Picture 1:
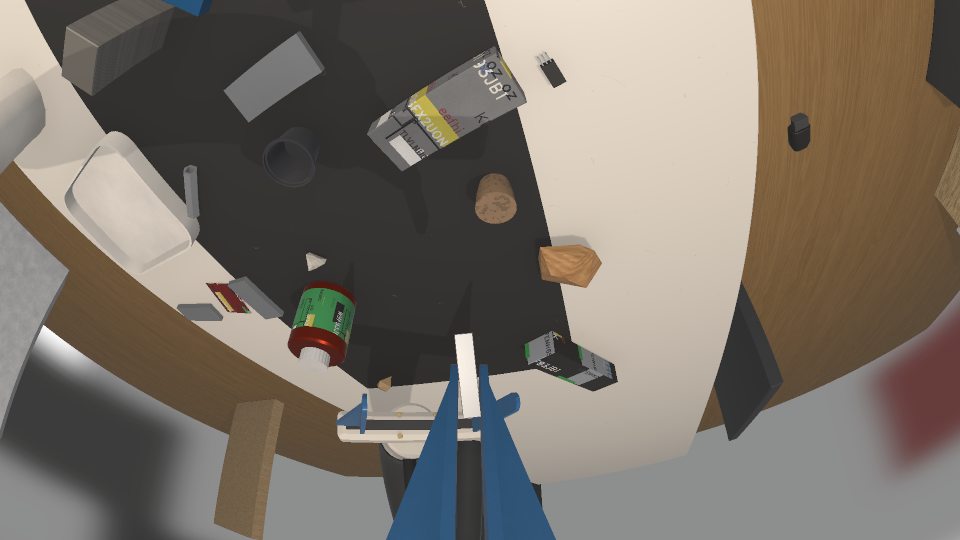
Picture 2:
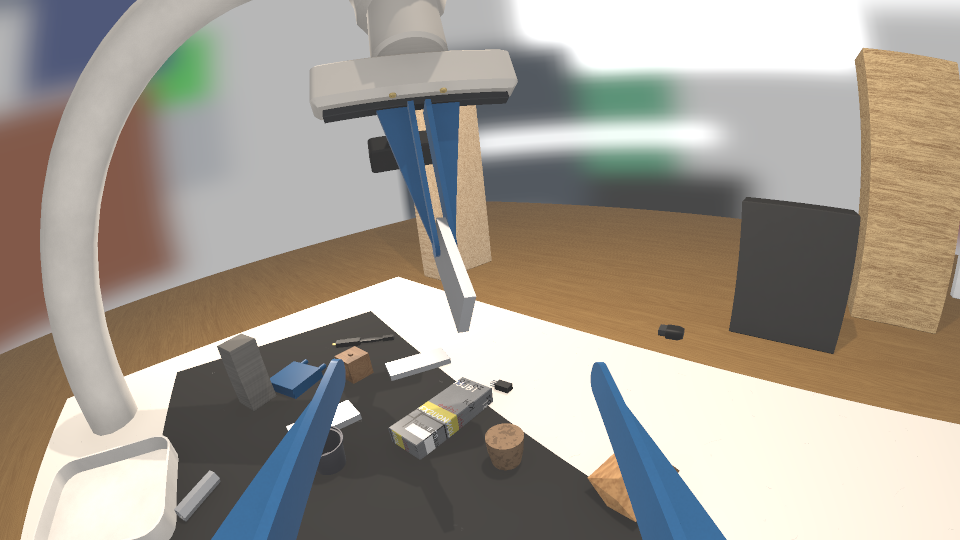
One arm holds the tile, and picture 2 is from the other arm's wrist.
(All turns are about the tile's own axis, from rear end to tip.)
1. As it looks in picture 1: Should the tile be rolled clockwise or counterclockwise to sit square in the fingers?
clockwise
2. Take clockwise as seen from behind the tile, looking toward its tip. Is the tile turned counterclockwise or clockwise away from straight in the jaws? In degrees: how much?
7° counterclockwise
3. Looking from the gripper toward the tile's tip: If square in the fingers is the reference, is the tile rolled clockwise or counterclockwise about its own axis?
counterclockwise
